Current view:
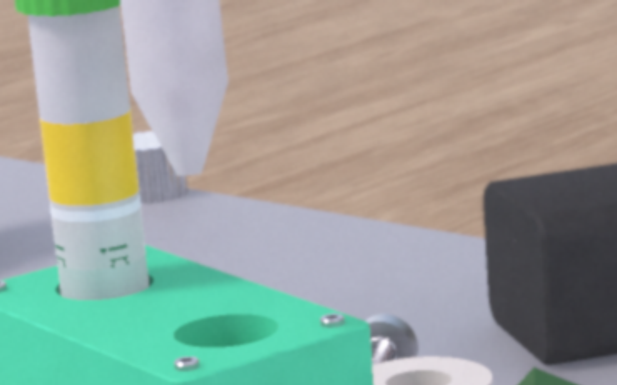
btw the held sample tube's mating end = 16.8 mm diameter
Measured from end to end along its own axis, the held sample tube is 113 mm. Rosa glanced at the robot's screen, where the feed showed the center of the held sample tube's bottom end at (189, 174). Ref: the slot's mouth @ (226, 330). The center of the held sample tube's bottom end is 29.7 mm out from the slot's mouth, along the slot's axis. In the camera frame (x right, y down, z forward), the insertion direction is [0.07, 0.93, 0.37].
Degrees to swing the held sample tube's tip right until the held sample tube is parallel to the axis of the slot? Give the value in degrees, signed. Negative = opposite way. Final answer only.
-0.8
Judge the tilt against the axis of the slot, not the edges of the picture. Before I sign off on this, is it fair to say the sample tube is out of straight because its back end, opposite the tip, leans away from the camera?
Yes
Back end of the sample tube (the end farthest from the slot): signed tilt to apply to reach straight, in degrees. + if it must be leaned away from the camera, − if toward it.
-11.7°
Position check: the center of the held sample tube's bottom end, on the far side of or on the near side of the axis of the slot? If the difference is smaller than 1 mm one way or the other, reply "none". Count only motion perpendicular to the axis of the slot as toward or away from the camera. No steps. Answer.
Near side
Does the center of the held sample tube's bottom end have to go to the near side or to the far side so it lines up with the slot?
Far side
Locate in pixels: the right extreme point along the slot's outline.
(278, 325)
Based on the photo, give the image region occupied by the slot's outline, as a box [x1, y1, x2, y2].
[173, 314, 278, 347]
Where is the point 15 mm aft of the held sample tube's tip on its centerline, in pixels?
(179, 87)
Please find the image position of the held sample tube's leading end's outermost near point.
(189, 175)
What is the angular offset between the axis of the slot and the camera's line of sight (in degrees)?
72.2
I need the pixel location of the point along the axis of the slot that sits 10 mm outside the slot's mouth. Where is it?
(220, 277)
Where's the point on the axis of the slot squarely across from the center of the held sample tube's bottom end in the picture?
(210, 168)
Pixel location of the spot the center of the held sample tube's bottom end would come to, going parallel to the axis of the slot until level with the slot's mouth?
(205, 336)
